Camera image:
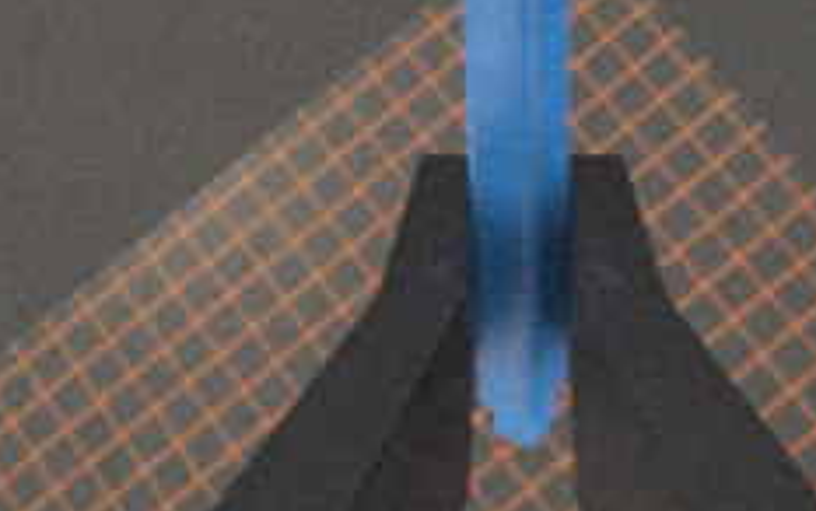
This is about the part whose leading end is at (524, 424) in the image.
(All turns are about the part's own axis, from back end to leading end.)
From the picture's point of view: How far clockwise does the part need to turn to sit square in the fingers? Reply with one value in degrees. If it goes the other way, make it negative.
-25
